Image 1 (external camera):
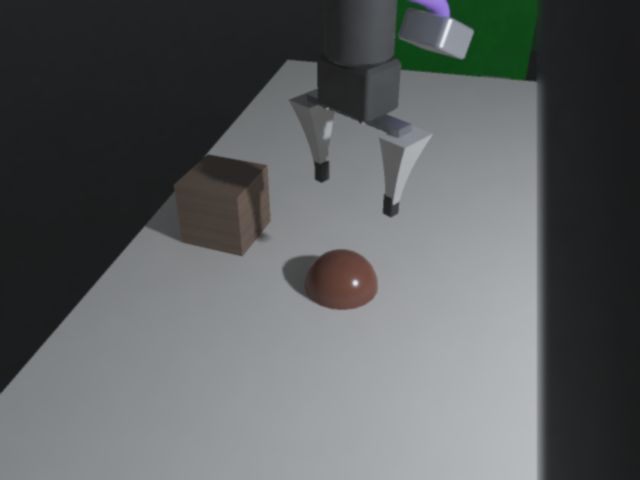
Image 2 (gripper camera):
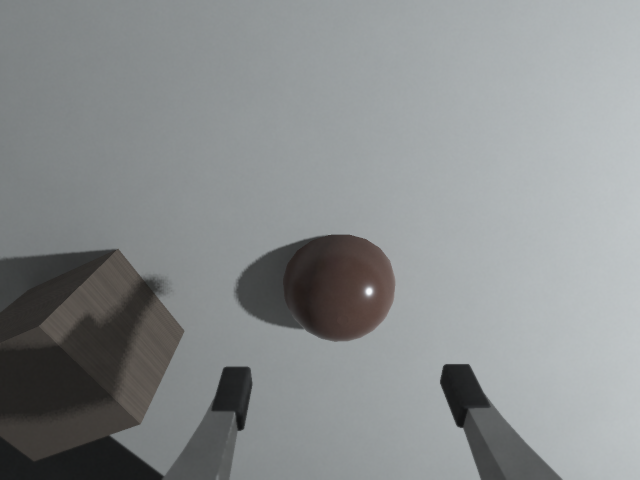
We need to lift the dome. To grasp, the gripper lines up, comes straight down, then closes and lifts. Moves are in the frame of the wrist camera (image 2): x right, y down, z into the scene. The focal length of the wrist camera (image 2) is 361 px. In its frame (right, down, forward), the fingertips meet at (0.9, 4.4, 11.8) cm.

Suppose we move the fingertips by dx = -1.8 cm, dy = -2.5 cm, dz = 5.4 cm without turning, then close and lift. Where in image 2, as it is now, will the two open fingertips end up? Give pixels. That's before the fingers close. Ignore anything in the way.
(236, 280) and (366, 278)

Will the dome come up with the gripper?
No

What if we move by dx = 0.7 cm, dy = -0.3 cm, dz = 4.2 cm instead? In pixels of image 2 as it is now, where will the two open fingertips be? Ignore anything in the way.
(284, 334) and (424, 332)

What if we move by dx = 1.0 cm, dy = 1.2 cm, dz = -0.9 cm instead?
(277, 428) and (482, 425)

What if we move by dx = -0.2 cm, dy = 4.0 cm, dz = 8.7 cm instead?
(278, 388) and (386, 386)

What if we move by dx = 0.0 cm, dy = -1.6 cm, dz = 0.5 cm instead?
(254, 323) and (435, 321)

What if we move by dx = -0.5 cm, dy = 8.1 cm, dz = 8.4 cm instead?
(271, 464) and (382, 462)

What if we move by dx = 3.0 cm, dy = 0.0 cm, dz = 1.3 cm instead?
(341, 361) and (510, 359)

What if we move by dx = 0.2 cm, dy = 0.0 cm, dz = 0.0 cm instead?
(256, 375) and (445, 373)
